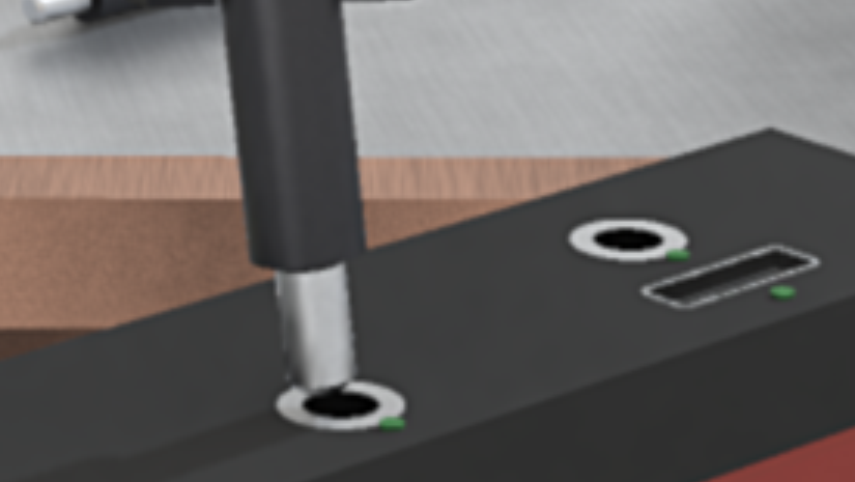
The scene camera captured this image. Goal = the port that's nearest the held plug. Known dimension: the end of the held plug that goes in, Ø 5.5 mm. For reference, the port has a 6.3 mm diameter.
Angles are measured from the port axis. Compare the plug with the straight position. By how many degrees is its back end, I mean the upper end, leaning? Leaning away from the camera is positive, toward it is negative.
+5°
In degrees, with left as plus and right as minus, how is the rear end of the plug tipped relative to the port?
+6°
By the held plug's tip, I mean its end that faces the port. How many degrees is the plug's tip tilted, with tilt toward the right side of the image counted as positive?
6°
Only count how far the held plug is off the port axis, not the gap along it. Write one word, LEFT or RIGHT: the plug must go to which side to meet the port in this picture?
RIGHT
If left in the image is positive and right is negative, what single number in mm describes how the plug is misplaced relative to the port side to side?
+1.5 mm
